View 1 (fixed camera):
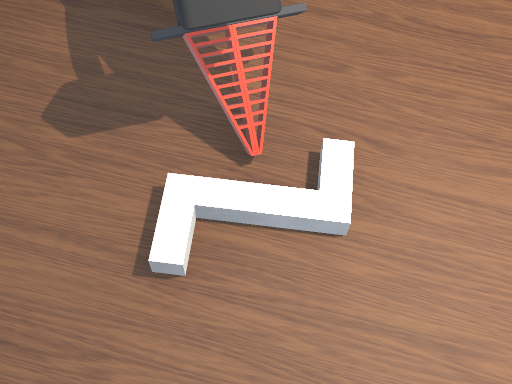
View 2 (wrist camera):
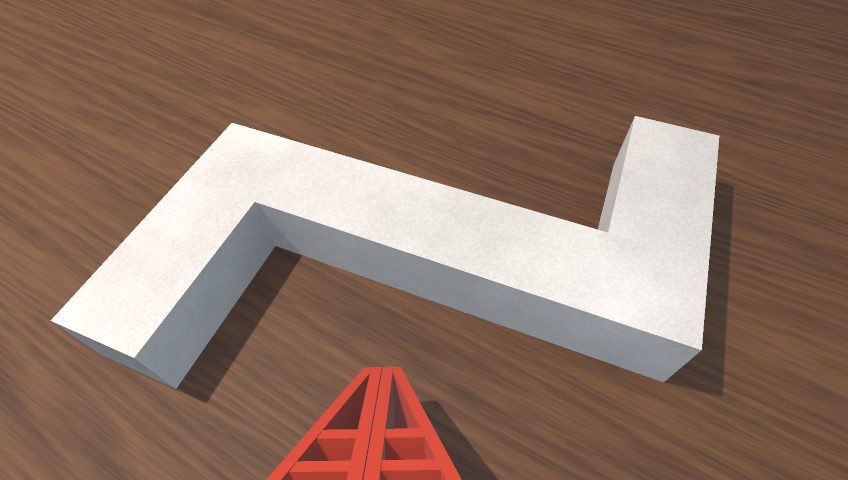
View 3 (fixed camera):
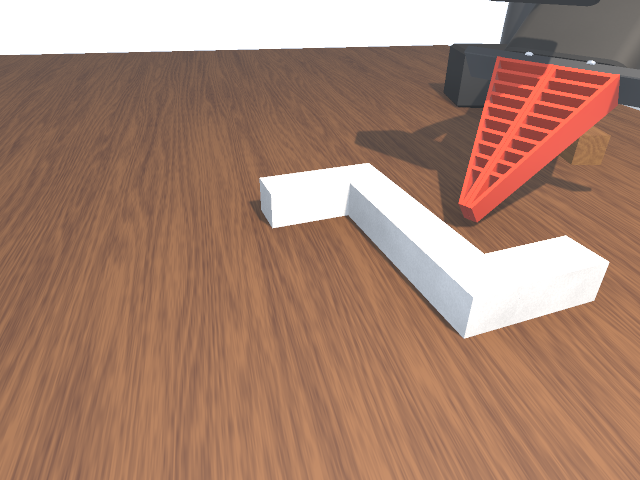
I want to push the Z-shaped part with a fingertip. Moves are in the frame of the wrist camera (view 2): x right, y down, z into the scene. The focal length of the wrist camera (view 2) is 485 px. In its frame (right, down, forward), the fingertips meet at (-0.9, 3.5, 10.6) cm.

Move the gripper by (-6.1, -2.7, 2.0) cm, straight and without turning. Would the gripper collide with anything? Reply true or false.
true
